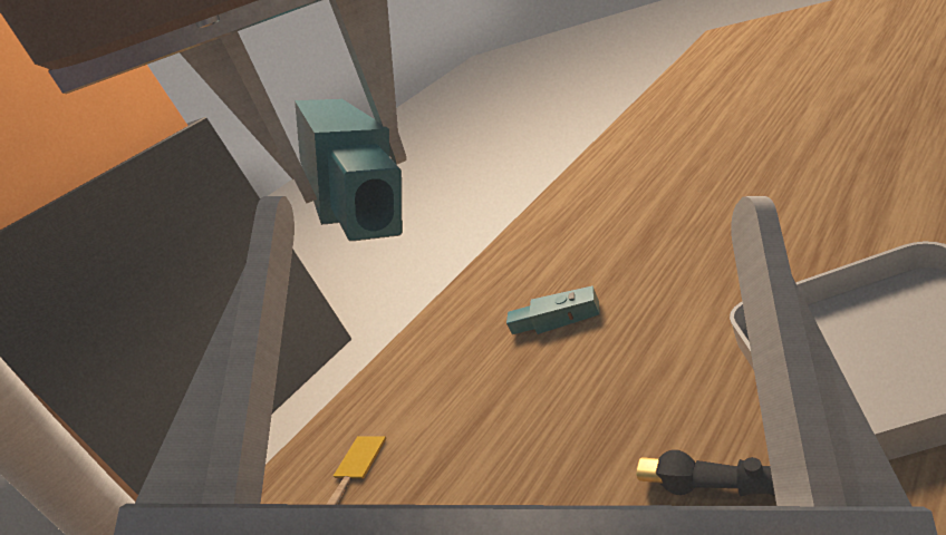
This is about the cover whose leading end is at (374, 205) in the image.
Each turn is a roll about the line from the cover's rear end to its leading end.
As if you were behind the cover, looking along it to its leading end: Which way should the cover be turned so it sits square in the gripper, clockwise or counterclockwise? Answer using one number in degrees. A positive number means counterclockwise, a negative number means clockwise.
-19.6
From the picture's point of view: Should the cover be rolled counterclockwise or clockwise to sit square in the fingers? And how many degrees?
counterclockwise, 19.6°
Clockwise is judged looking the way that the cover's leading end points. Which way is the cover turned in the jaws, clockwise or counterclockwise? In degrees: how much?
counterclockwise, 19.6°
